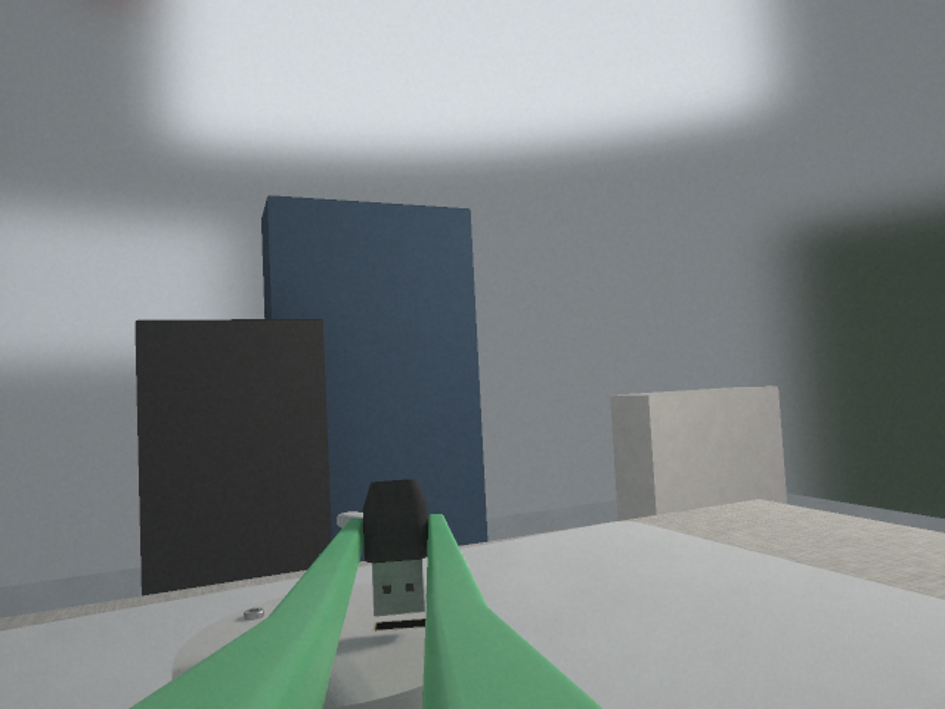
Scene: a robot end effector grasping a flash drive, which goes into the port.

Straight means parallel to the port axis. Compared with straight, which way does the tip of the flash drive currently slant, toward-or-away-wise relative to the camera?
Toward the camera
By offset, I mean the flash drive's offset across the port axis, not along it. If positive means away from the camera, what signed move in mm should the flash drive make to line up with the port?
+4.8 mm
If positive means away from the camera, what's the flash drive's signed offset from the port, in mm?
-4.8 mm
